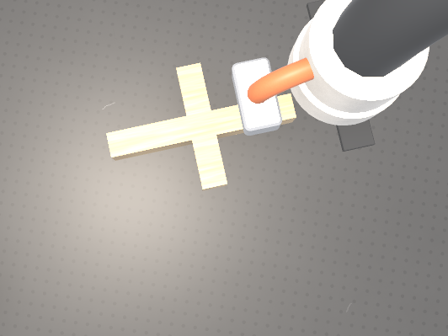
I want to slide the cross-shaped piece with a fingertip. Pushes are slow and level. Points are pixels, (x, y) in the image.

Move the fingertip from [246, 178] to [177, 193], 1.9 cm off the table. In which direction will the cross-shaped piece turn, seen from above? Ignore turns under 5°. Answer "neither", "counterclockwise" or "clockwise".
clockwise
